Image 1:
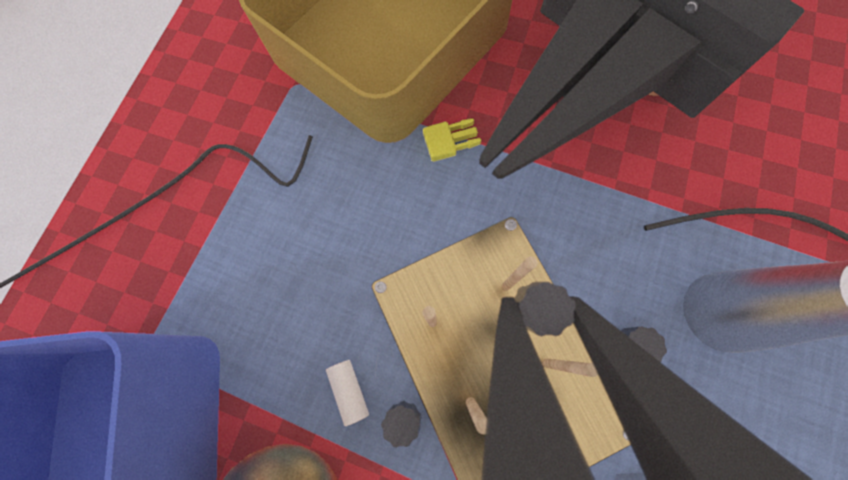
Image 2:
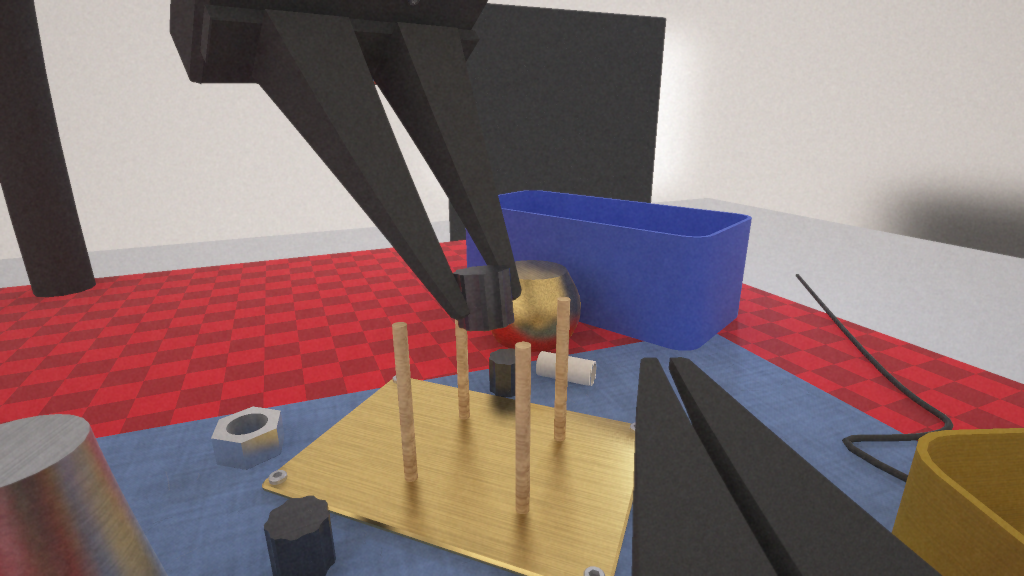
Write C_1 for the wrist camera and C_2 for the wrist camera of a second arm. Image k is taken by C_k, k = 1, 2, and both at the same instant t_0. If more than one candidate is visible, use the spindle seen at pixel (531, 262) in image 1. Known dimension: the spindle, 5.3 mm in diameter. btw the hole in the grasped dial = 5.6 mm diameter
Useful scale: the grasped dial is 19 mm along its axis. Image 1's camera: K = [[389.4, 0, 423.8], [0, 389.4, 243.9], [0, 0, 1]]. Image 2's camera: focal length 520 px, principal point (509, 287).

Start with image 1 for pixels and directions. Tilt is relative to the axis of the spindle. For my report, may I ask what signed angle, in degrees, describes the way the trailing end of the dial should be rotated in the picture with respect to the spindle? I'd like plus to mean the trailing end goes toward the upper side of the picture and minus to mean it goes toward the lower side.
+9°
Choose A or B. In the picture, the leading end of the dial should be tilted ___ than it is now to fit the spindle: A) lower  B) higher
A
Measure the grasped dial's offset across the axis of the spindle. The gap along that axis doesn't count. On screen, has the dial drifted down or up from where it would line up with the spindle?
Down
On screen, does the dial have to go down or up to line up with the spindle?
Up
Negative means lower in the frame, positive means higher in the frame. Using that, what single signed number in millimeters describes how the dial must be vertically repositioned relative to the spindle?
+18.6 mm
